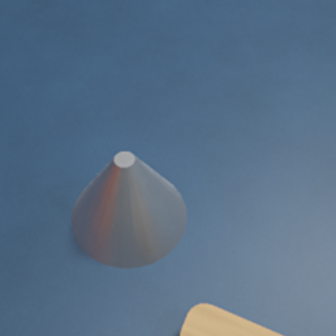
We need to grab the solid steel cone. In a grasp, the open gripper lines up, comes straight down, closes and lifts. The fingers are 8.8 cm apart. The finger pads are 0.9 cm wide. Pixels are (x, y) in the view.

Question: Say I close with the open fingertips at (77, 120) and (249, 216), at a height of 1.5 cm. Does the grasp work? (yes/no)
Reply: no
